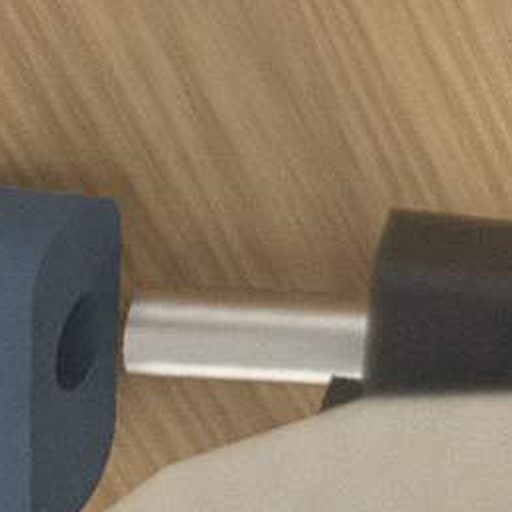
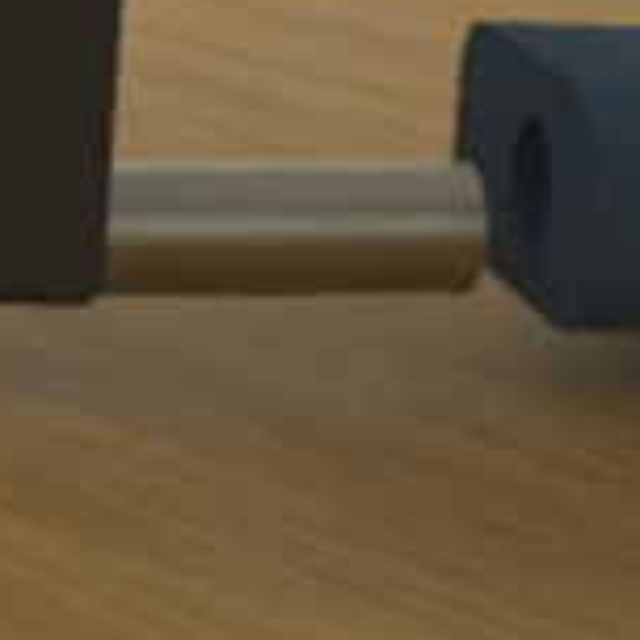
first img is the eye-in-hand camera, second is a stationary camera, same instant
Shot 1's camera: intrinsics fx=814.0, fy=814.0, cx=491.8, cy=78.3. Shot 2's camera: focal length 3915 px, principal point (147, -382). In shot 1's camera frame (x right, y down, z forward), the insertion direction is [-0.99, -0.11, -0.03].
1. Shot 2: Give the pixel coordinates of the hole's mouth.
(530, 182)

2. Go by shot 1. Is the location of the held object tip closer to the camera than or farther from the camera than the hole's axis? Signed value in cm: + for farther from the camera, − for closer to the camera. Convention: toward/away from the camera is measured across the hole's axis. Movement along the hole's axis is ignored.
+0.41

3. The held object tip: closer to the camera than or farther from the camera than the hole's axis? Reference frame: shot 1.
farther

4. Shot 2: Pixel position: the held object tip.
(465, 228)

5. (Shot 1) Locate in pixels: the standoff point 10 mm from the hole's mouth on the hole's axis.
(153, 347)

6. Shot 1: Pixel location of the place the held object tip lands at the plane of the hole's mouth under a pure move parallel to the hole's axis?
(97, 322)

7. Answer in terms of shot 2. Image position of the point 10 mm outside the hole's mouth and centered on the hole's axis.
(436, 180)

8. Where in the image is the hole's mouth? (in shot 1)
(80, 339)

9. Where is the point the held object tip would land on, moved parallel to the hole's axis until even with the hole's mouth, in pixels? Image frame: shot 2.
(527, 229)

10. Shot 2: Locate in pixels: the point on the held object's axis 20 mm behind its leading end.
(276, 229)

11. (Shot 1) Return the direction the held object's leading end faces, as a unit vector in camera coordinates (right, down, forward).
[-1.00, -0.07, -0.03]

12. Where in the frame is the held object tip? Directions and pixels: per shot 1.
(142, 327)

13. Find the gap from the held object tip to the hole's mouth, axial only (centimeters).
0.66

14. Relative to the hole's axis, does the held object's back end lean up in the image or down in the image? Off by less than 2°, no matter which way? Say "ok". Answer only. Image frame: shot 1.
up

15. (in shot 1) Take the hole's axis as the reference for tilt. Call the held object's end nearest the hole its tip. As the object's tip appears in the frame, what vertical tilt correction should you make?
Tip tilted up

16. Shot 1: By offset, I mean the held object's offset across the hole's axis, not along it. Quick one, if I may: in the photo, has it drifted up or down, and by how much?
Up, 2.5 mm
